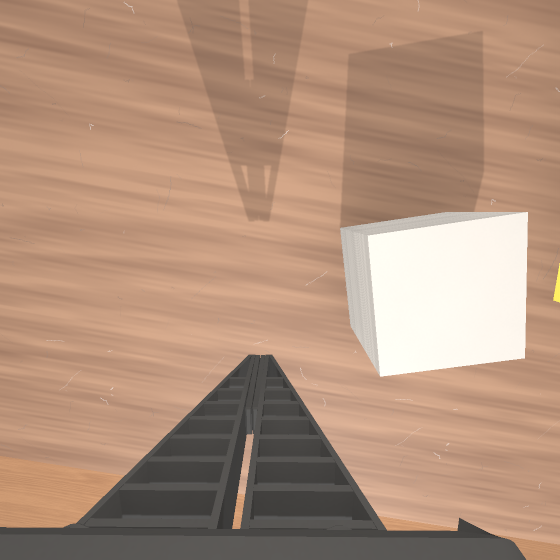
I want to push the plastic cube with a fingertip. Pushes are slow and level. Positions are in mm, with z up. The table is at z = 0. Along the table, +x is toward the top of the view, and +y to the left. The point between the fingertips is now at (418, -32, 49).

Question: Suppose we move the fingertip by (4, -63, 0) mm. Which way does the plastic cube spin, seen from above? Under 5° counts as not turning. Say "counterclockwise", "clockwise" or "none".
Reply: counterclockwise
